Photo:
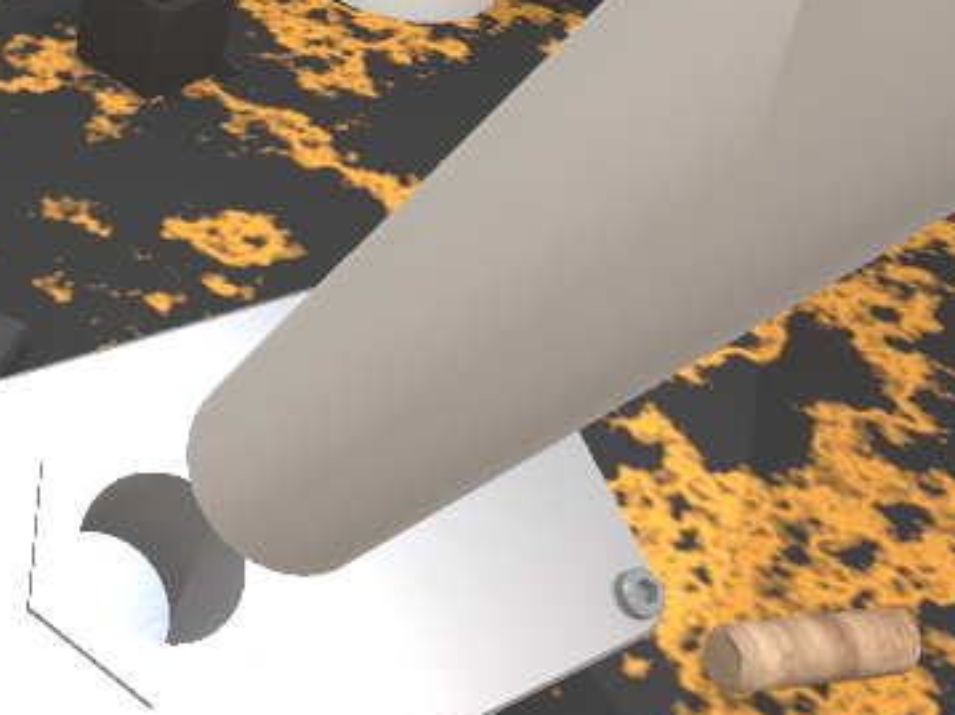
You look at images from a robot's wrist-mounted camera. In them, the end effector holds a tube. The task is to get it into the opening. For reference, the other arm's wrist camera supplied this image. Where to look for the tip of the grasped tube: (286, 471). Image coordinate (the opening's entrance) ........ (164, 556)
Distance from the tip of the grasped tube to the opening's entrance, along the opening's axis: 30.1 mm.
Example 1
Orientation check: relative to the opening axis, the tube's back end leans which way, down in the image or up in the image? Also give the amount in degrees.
Up, 1°
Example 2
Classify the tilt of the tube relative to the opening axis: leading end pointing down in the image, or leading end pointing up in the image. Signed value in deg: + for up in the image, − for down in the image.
-1
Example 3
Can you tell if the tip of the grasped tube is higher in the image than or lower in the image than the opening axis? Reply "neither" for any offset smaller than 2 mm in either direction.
neither
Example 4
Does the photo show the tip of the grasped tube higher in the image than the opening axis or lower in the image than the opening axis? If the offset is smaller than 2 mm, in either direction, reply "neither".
neither
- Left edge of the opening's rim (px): (78, 547)
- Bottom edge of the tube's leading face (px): (294, 575)
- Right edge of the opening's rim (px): (246, 565)
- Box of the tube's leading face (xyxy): [186, 372, 382, 576]
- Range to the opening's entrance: 14.5 cm
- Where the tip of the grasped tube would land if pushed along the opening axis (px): (160, 565)
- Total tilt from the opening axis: 1°
